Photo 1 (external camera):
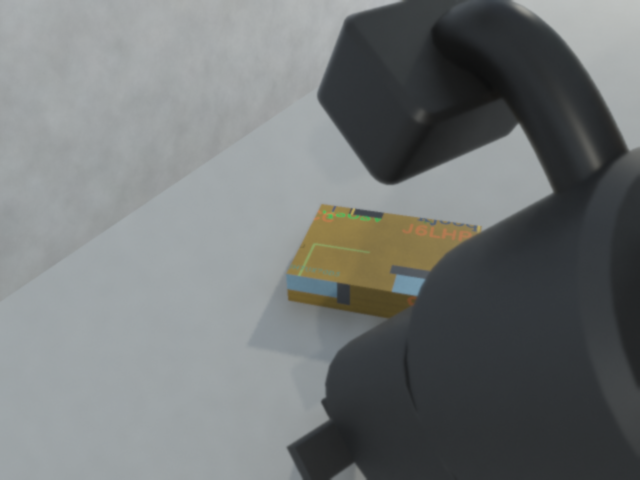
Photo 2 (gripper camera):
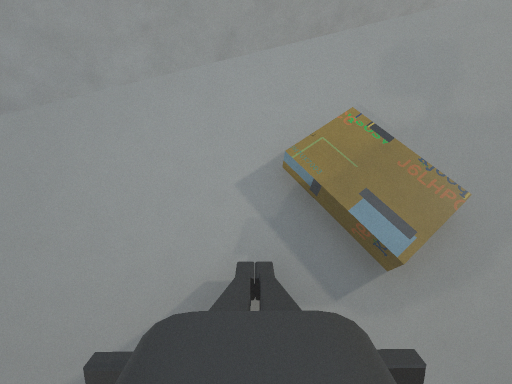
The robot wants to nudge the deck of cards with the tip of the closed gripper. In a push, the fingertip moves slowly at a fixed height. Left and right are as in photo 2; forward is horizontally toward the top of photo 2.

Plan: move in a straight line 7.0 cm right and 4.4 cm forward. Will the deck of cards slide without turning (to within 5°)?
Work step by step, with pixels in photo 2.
The push goes from [254, 271] to [374, 194].
In photo 2, it goes mostly right.
The center of mass is at [368, 179].
The push's line passes below the center of mass.
Pushing right, below the center of mass, turns it counterclockwise.
Answer: No.

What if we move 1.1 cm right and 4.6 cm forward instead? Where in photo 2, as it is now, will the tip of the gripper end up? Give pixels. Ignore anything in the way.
[273, 190]

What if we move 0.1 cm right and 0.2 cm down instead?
[257, 272]

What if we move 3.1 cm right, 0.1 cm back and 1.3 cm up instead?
[323, 269]

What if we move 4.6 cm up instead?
[254, 244]
